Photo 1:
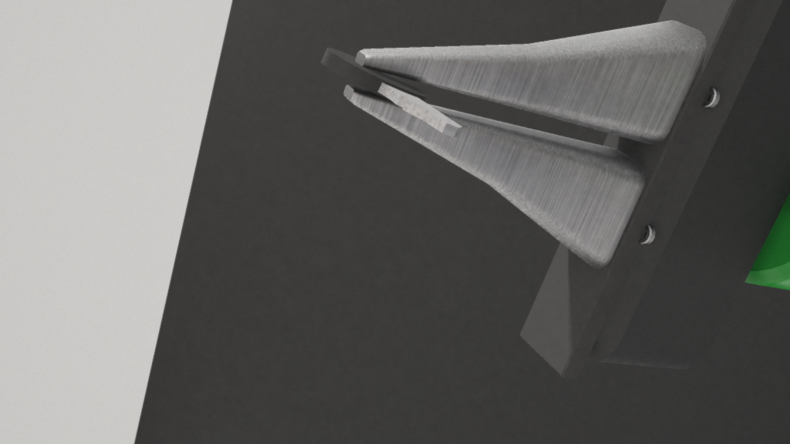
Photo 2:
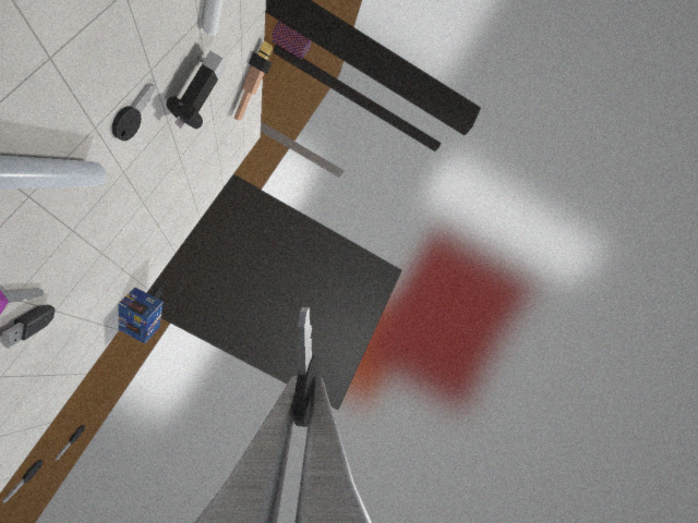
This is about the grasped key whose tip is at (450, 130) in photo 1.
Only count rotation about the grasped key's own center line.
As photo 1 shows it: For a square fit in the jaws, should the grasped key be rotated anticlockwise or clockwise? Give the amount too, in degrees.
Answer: 7° anticlockwise
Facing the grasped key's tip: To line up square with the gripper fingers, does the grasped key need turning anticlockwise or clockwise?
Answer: Anticlockwise
